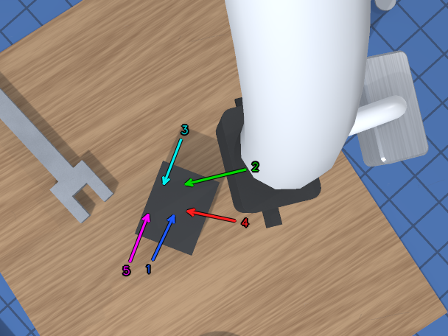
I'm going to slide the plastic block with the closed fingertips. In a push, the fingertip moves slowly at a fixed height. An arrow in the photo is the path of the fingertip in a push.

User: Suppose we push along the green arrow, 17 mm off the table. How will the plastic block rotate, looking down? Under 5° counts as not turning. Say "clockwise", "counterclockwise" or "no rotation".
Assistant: counterclockwise
